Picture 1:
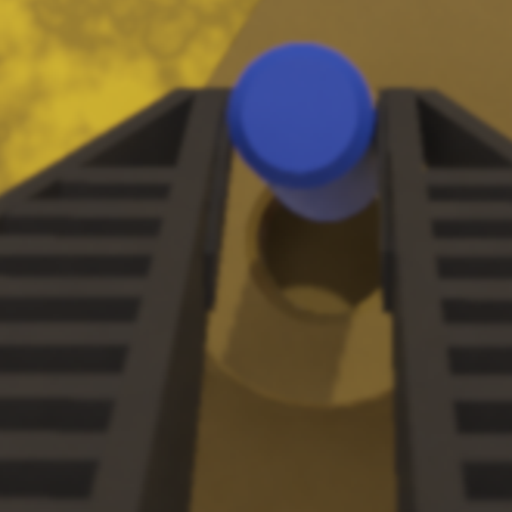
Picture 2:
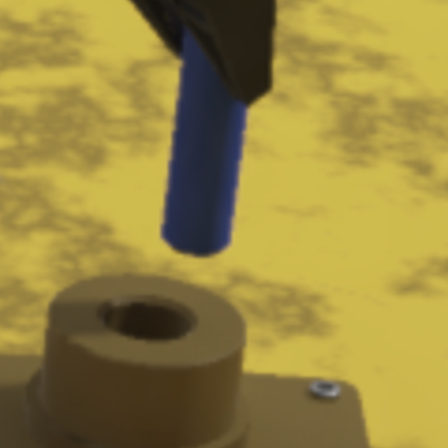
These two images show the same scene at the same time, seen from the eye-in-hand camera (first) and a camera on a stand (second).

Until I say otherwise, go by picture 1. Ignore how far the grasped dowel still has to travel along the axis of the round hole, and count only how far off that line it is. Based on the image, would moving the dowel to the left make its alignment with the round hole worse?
No
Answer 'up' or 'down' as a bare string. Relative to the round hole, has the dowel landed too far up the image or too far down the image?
up
